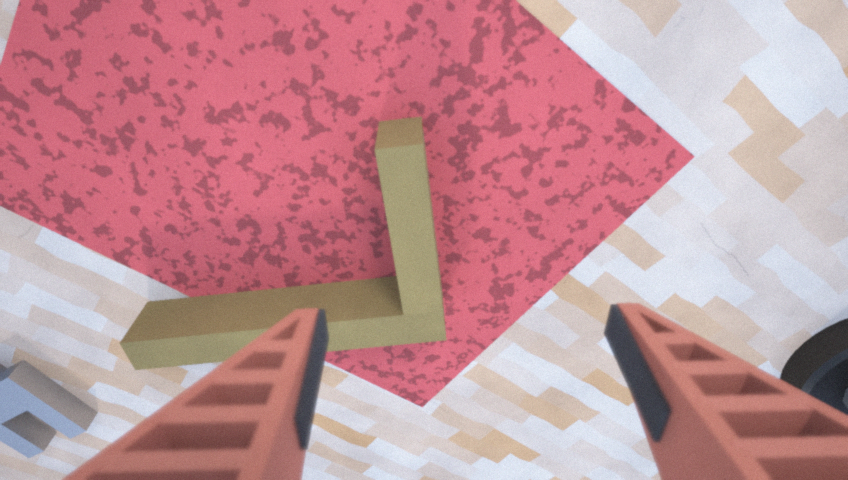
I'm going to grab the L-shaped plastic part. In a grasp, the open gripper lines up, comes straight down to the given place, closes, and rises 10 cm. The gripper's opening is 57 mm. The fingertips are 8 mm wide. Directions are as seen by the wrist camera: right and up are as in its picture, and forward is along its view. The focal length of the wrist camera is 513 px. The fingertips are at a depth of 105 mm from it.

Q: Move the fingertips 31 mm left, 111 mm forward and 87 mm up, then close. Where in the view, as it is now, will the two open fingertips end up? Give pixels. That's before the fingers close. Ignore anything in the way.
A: [303, 71] and [439, 70]

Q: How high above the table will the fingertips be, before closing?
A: 5 mm

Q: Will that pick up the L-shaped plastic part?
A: No

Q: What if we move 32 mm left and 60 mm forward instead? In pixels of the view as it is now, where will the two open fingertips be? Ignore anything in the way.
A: [262, 293] and [440, 289]

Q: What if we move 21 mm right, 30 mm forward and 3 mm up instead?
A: [429, 292] and [645, 288]
